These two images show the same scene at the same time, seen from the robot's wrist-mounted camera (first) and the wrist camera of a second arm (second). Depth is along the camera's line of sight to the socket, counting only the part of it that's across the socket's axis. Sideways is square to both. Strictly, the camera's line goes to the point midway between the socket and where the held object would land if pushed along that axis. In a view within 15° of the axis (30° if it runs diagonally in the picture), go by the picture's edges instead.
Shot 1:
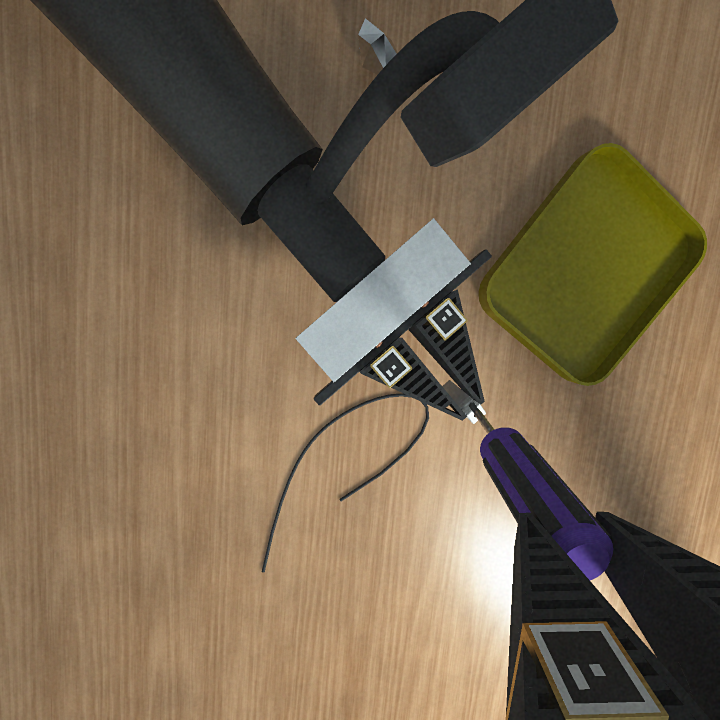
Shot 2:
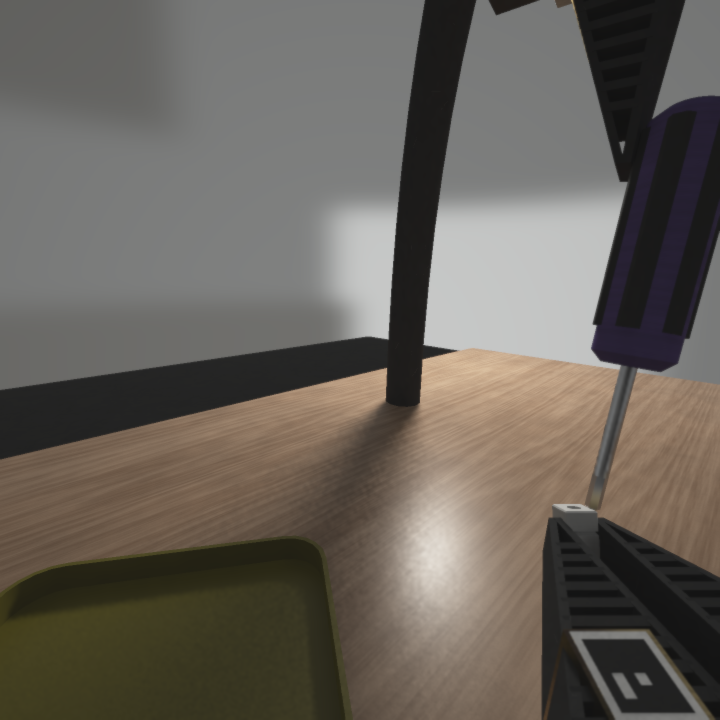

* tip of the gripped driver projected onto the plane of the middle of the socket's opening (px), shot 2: (592, 517)
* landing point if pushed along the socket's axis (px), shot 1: (469, 402)
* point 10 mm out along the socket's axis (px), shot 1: (487, 423)
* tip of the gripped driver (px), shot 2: (592, 507)
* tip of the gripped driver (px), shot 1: (471, 405)
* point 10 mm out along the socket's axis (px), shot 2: (571, 475)
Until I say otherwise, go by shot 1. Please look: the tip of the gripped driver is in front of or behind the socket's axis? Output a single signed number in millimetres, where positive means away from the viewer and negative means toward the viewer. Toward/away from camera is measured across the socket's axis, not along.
-10.6
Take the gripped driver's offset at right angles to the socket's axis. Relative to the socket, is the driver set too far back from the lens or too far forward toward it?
Too far forward toward the lens, 10.6 mm.
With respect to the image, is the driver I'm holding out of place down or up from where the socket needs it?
up
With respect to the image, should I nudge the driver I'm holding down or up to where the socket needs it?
down
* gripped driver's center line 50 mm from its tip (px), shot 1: (506, 452)
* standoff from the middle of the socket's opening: 2.7 mm
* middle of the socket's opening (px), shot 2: (573, 507)
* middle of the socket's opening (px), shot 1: (476, 414)
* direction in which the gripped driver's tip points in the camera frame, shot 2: [-0.17, 0.98, 0.12]
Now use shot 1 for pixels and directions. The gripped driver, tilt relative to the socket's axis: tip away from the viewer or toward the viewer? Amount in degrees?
away, 15°
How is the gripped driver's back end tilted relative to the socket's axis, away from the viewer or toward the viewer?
toward
